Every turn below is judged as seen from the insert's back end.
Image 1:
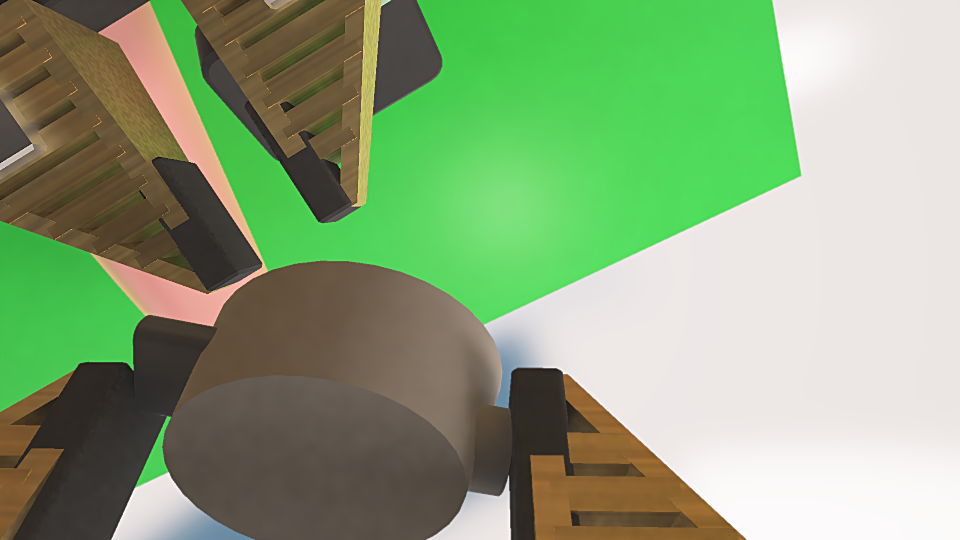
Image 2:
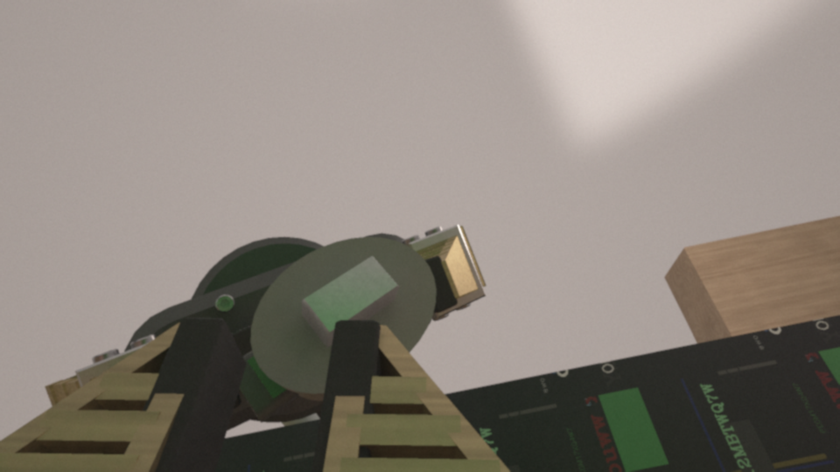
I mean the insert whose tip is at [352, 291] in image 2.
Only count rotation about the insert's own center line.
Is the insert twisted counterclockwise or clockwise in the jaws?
clockwise
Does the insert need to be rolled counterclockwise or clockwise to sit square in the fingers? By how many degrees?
counterclockwise, 12°
